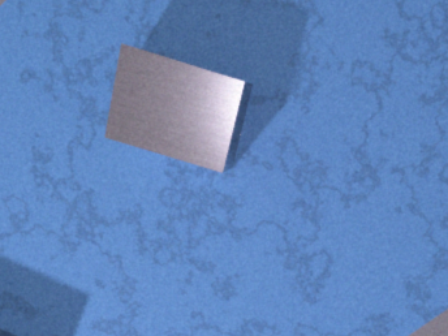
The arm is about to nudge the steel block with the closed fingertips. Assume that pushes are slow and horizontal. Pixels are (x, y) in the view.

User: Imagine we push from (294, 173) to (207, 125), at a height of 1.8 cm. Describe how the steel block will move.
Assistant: It slides along with almost no turn.
